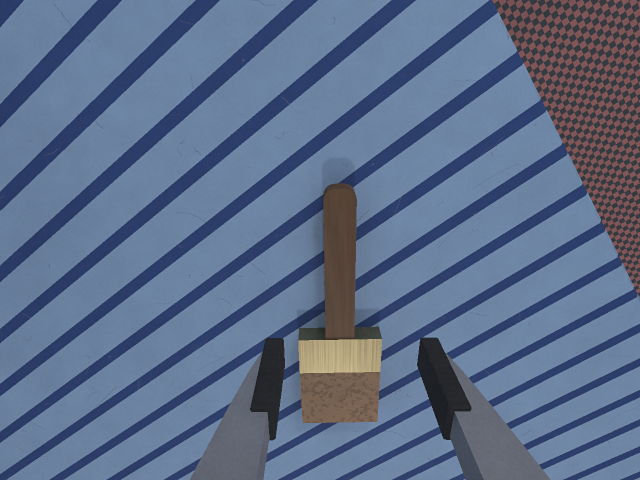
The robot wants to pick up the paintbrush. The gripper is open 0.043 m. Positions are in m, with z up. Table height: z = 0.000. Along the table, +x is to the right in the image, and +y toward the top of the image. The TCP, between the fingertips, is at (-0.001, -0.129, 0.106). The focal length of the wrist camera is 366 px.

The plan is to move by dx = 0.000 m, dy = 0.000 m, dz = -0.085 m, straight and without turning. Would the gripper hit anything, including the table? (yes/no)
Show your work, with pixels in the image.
Path of the gripper's tip: (351, 351) to (338, 248)
Height above the table: 0.106 m to 0.021 m
Nothing is in the way.
Answer: no

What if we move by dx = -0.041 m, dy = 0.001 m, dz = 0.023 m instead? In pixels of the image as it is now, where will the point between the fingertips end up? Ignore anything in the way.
(203, 406)

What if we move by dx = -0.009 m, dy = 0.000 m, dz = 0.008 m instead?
(323, 369)

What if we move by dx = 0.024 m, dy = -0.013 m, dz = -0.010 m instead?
(413, 363)

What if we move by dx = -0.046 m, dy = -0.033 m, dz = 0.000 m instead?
(219, 427)

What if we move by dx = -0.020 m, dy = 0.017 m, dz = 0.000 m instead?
(286, 305)

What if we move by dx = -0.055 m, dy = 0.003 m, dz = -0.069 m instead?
(228, 254)

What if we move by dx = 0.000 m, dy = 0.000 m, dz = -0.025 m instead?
(346, 308)

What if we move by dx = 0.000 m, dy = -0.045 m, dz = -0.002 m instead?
(347, 445)
